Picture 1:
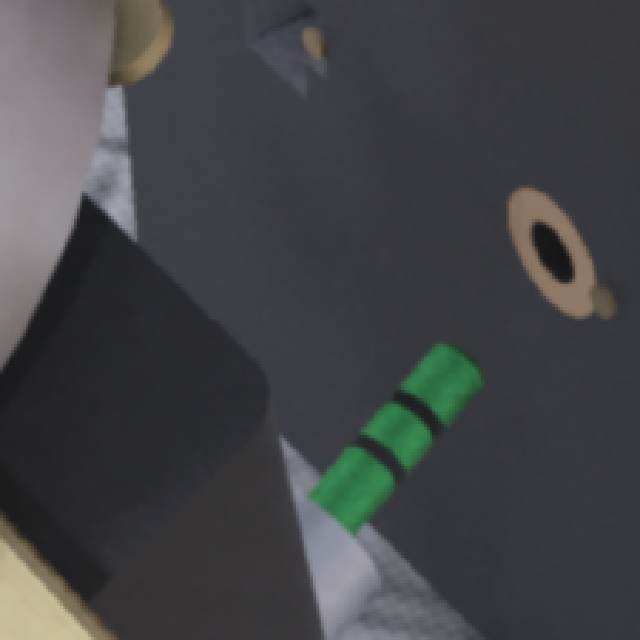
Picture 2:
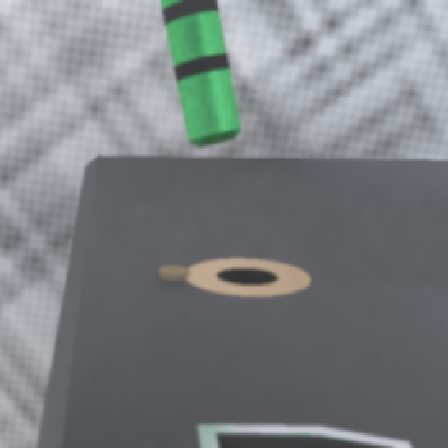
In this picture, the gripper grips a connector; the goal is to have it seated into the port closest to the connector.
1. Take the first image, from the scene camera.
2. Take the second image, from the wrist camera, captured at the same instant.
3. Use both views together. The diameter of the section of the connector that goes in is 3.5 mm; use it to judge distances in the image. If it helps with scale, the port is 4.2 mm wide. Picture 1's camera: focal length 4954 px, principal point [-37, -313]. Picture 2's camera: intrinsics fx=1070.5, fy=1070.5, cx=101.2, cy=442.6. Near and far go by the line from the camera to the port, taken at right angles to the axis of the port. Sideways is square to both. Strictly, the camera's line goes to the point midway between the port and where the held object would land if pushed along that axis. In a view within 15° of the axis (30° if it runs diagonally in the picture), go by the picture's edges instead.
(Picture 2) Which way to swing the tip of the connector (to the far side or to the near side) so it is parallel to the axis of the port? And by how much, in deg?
13° to the far side
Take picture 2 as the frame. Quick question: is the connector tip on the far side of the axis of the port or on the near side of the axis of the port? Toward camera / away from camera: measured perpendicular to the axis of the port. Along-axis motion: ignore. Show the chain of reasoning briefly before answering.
Picture 2: tip at [216, 143], port at [247, 276]
Picture 1: tip at [463, 359], port at [552, 252]
Let g be the gap along the axis, d the offset away from picture 2's camera, and s the offset to the right in picture 2
s ≈ -2.5 mm
In picture 2 it looks 8.4 mm out along the axis: 0.96 g + 0.29 d + 0.01 s = 8.4
In picture 1 it looks 2.9 mm across the axis (down is positive): 0.54 d - 0.84 s = 2.9
Solving: g = 8.3 mm, d = 1.5 mm
=> far side
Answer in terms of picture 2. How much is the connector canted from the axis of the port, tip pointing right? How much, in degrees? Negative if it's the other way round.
15
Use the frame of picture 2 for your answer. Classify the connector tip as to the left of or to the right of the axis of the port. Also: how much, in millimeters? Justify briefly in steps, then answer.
Tip at [216, 143], port at [247, 276]
Gap along the axis ≈ 8.4 mm
Pushed straight in, it lands at [209, 269]
Its miss has a component of 37.9 px left
Scale that way ≈ 14.95 px/mm
Offset = 37.9 / 14.95 = 2.5 mm
=> 2.5 mm left
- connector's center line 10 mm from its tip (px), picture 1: [357, 484]
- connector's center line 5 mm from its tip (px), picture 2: [200, 63]
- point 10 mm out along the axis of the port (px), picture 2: [258, 122]
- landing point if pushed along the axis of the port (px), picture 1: [578, 295]
